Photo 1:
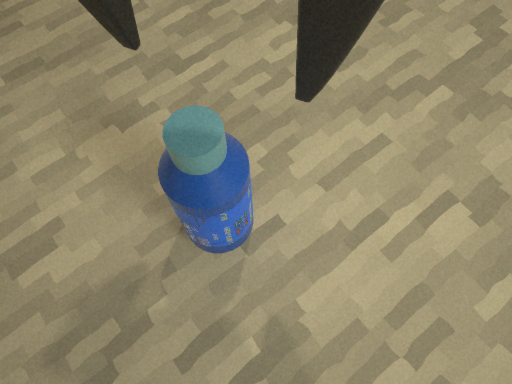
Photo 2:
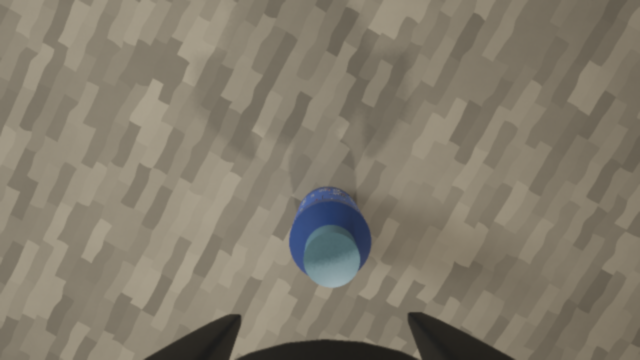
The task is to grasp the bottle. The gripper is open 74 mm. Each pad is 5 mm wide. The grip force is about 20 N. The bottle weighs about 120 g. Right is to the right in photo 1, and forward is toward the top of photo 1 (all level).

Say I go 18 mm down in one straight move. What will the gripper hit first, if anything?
Nothing
